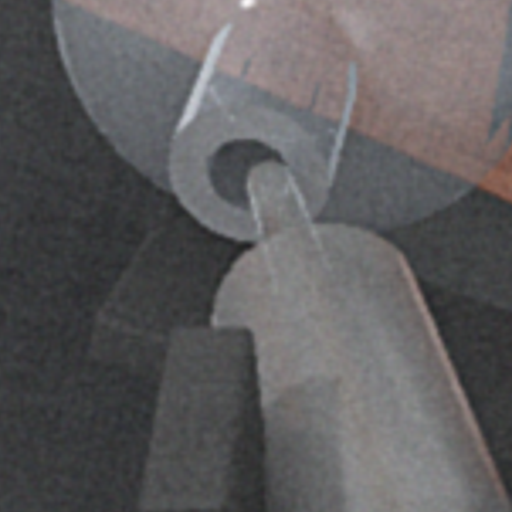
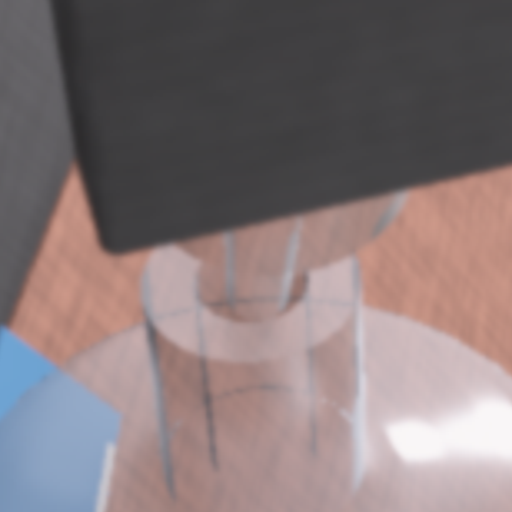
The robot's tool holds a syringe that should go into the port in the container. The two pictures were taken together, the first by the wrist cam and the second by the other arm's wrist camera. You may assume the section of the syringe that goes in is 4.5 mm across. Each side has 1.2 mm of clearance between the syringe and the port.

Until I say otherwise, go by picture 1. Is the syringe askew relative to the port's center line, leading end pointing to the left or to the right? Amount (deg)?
19.5° left
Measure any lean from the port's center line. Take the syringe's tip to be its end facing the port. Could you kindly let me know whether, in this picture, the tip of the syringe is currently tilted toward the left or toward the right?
The tip is tilted toward the left.
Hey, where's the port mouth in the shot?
[248, 174]
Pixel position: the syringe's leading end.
[268, 180]
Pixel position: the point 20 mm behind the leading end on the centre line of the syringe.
[319, 322]
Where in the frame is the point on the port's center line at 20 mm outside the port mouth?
[199, 318]
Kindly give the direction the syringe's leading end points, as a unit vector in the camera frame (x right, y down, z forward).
[-0.27, -0.58, 0.76]
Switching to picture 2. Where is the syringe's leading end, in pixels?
[257, 293]
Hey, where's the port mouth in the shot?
[251, 281]
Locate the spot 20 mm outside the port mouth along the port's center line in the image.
[231, 11]
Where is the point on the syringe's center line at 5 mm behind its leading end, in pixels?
[260, 256]
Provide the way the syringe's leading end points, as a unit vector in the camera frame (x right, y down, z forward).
[-0.08, 0.43, 0.90]
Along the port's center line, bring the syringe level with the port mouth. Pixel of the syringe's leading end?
[258, 302]
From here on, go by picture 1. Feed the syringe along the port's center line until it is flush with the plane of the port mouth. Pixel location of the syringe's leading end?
[270, 175]
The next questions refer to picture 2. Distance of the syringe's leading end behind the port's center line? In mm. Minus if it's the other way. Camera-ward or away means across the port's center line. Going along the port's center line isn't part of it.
-1.8
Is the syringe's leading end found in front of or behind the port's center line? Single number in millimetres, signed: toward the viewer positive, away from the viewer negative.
+1.8
